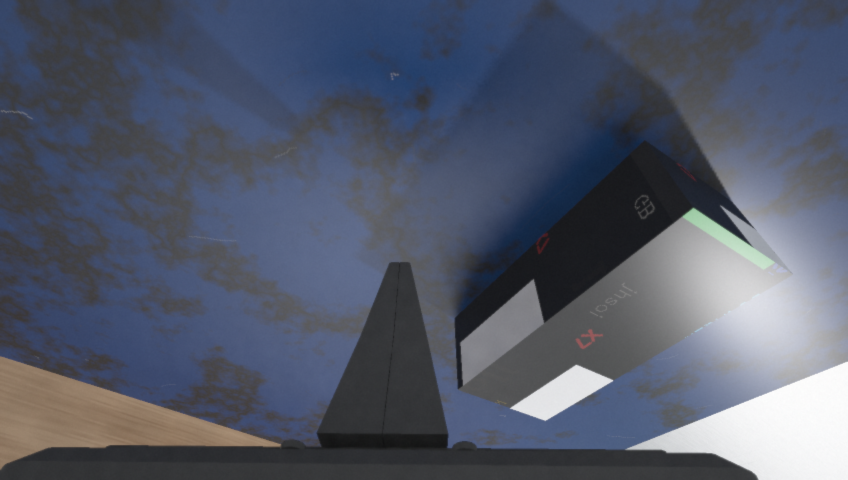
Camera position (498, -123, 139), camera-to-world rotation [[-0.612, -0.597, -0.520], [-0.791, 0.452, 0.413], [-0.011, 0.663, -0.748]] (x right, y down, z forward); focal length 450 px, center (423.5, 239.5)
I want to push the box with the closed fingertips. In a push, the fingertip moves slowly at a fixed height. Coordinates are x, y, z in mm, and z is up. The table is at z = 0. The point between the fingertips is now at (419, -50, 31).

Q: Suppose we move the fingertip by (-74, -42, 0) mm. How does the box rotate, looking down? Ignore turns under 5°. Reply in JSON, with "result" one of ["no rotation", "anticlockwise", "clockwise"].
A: {"result": "no rotation"}

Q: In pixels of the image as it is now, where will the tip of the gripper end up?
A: (606, 327)

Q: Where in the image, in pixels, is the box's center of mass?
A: (587, 301)

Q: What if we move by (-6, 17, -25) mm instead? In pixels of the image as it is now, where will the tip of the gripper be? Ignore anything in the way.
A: (381, 249)

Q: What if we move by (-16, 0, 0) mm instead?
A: (428, 290)
